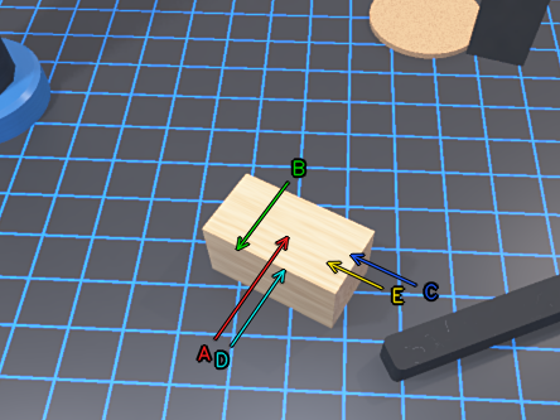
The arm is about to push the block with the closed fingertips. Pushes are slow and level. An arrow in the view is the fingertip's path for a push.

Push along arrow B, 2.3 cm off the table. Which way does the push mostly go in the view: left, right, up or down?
down

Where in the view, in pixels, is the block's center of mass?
[289, 251]

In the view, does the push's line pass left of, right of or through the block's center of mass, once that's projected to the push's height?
Left of it

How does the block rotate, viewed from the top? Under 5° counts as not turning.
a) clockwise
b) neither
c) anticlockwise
c
